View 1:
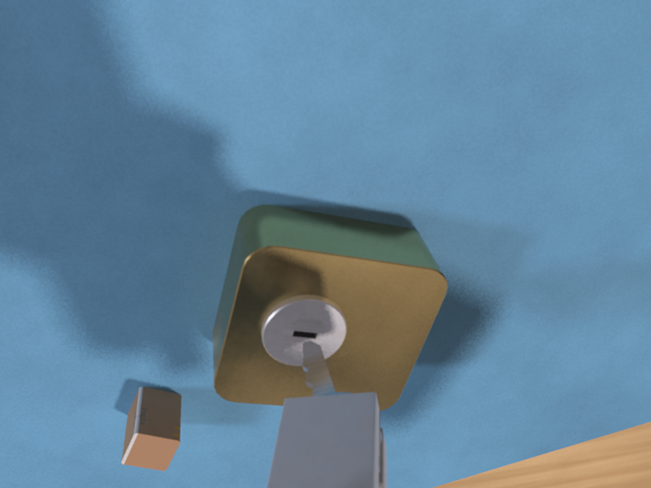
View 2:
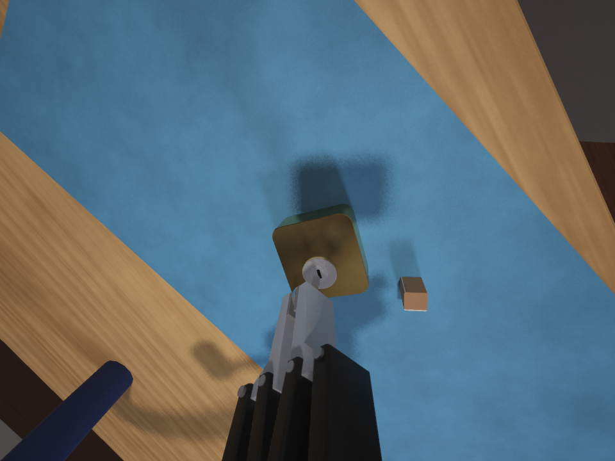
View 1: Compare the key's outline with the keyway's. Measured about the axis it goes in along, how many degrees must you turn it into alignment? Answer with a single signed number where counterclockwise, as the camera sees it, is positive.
-26 degrees
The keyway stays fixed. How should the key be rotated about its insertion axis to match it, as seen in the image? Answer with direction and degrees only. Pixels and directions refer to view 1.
clockwise 26 degrees
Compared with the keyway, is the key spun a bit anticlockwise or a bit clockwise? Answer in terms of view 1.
anticlockwise
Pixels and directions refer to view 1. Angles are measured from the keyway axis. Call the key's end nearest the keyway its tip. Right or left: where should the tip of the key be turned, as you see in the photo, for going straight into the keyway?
right
